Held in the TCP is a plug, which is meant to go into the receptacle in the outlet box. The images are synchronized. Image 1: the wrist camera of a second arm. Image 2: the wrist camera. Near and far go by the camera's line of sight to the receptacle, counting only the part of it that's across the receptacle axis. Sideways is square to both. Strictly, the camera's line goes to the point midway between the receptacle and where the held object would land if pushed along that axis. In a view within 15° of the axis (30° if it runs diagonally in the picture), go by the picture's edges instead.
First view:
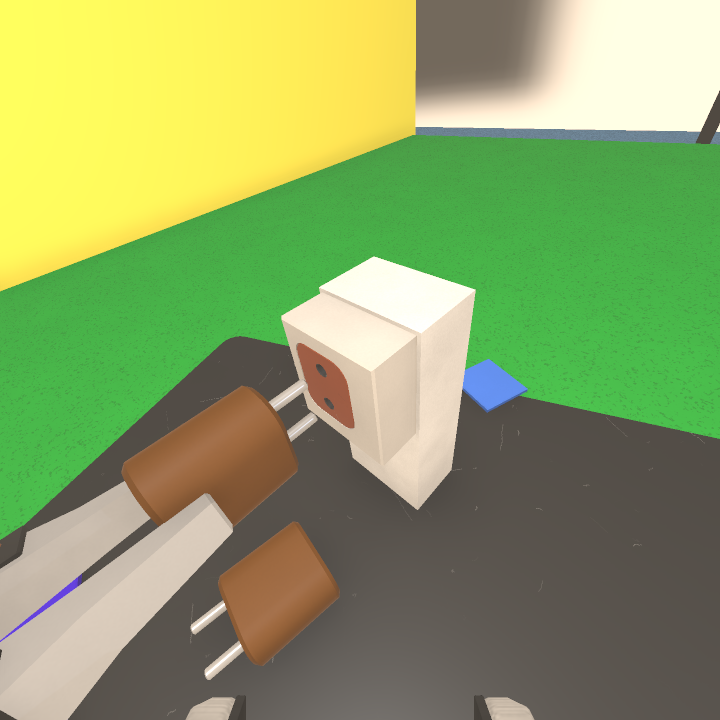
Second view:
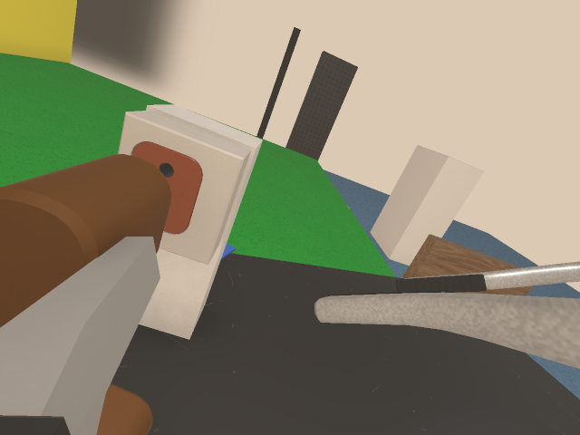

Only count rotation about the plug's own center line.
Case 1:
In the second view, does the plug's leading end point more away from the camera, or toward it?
Away
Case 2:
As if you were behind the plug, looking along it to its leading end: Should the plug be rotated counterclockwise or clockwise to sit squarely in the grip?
Counterclockwise
